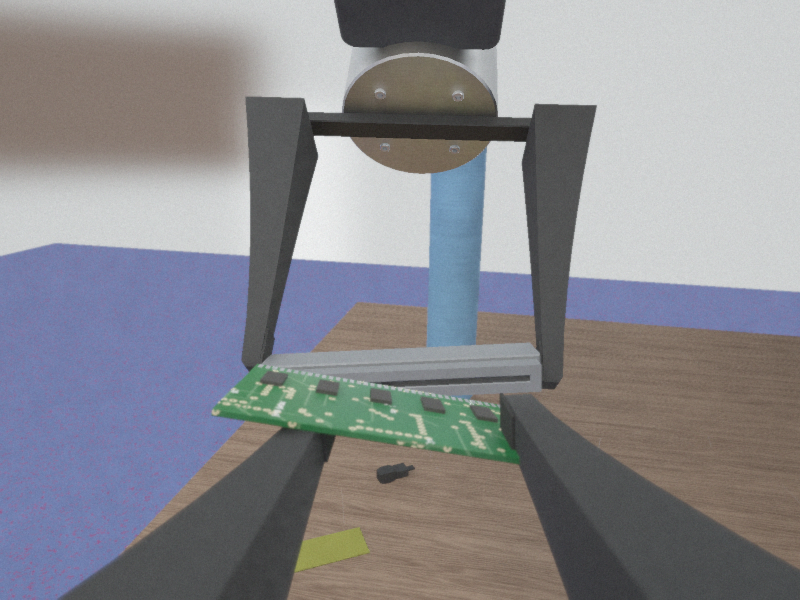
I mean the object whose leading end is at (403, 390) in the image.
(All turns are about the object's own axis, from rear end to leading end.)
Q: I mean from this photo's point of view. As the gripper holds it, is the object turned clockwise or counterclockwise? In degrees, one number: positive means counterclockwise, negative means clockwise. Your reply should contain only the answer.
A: -13
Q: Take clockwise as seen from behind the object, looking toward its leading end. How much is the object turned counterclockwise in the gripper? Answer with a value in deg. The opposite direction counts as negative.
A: -13
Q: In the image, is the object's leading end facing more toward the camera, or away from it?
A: Away
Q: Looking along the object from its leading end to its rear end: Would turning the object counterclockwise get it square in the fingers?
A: No
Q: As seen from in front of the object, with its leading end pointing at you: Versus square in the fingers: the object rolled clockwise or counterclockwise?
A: Counterclockwise
